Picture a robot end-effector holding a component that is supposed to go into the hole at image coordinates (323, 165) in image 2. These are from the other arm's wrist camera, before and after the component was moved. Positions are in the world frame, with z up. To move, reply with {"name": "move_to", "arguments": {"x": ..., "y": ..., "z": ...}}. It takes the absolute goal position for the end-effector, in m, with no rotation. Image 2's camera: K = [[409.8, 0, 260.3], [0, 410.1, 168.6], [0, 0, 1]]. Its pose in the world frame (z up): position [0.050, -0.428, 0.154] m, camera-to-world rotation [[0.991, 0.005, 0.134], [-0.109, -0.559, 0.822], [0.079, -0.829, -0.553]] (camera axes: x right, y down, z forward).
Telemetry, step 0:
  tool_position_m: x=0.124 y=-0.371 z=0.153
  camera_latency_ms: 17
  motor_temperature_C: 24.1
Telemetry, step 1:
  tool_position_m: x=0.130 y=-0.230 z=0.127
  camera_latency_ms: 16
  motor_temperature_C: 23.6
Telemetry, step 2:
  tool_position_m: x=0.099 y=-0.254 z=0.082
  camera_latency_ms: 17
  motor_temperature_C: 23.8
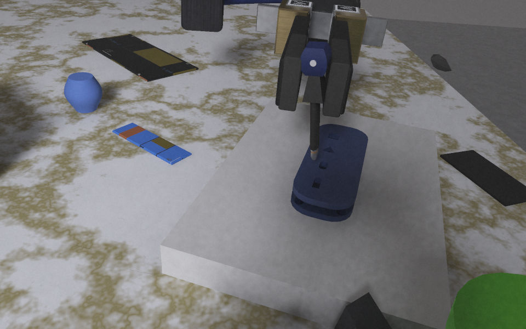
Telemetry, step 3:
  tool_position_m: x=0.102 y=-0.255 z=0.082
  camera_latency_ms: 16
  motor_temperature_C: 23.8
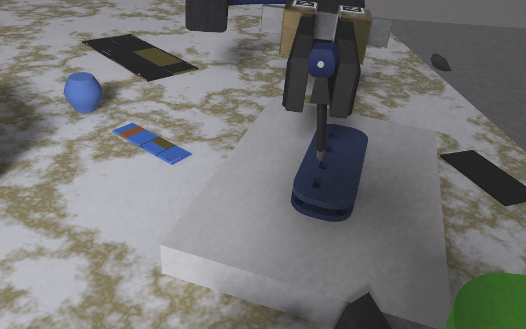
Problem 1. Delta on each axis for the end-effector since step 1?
x=-0.028 y=-0.025 z=-0.045

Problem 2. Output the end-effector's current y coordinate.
-0.255

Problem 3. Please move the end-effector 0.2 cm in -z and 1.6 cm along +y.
{"name": "move_to", "arguments": {"x": 0.102, "y": -0.239, "z": 0.080}}
